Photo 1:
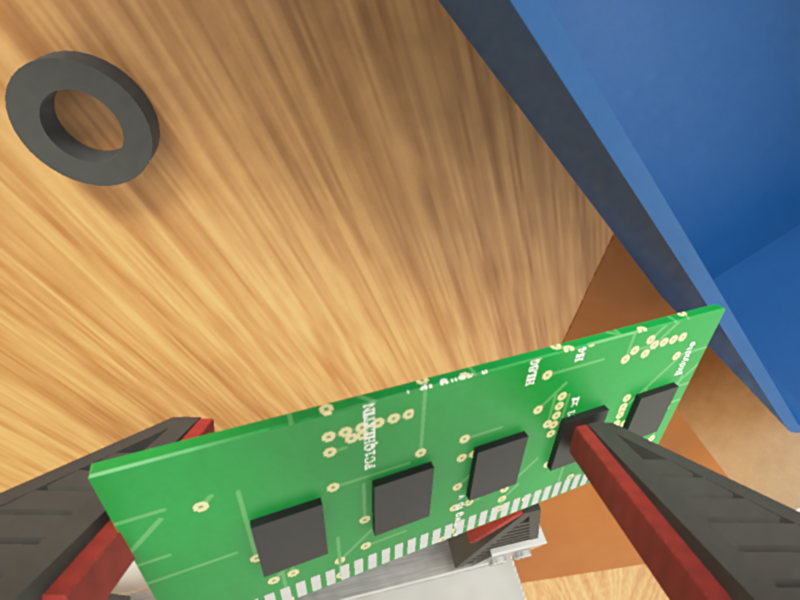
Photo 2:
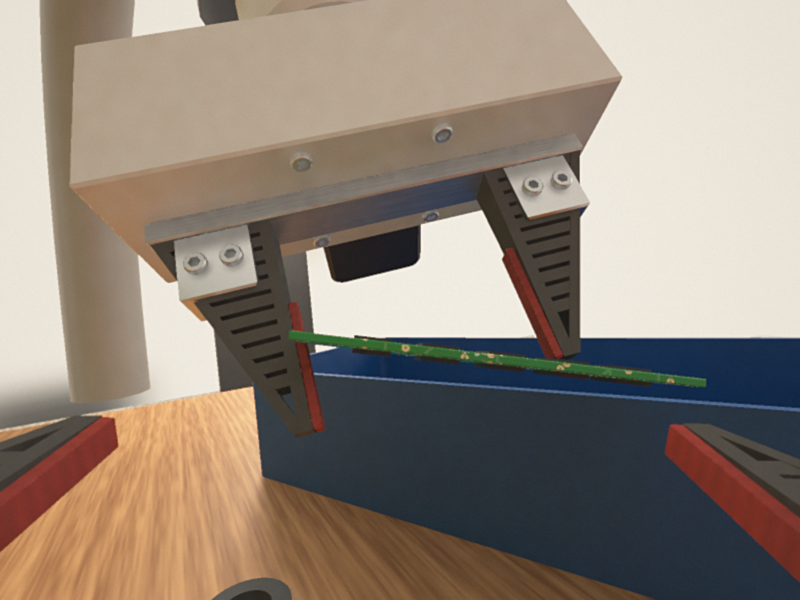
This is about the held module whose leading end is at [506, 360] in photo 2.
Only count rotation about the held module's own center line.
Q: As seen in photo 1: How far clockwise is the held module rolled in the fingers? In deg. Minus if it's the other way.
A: -22
